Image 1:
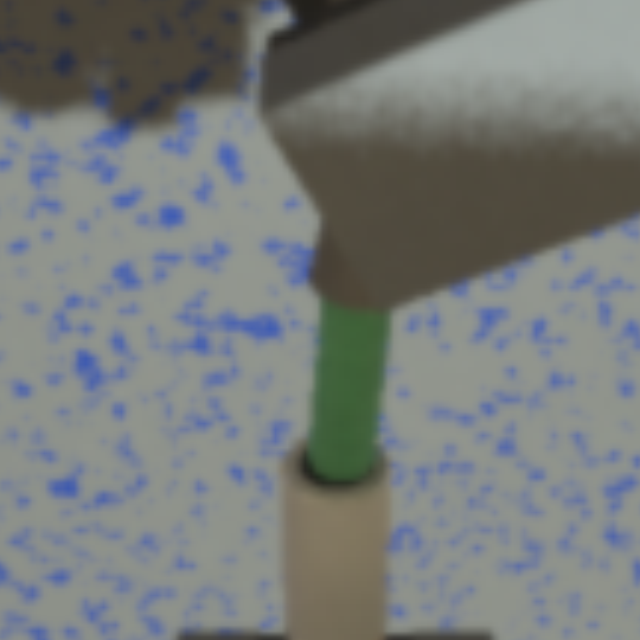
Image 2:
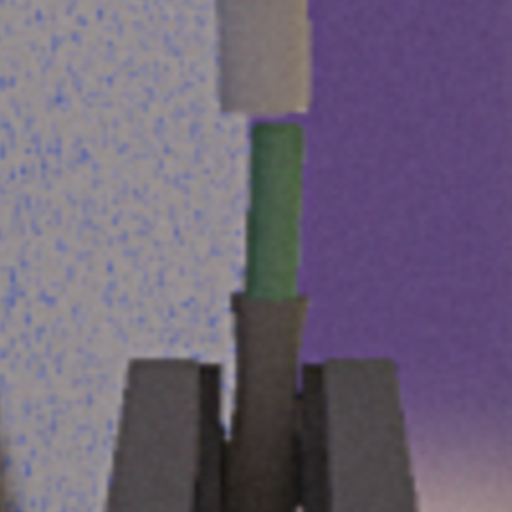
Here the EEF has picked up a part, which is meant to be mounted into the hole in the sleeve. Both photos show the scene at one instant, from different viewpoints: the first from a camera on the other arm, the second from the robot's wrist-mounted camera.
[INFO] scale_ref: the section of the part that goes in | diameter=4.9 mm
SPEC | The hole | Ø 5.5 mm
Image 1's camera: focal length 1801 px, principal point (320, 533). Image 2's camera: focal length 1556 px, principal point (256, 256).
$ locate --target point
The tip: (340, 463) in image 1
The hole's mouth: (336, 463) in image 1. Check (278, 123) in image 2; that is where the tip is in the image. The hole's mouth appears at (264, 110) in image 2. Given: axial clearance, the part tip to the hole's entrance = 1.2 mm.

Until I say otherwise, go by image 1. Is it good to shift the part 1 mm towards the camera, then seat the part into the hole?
Not yet. That move goes the wrong way. Swing the part's rear end 4° left and 4° towards the camera, pivoting on its tip. Move the part 1 mm away from the camera. Then push it straight in.
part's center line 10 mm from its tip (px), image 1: (352, 350)
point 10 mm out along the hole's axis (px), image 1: (336, 358)
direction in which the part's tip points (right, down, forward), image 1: [-0.07, 0.74, 0.67]
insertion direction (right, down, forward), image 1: [0.00, 0.70, 0.72]
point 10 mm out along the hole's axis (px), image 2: (267, 218)
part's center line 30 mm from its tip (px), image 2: (263, 444)
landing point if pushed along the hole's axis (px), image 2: (277, 110)
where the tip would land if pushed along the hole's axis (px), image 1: (340, 475)
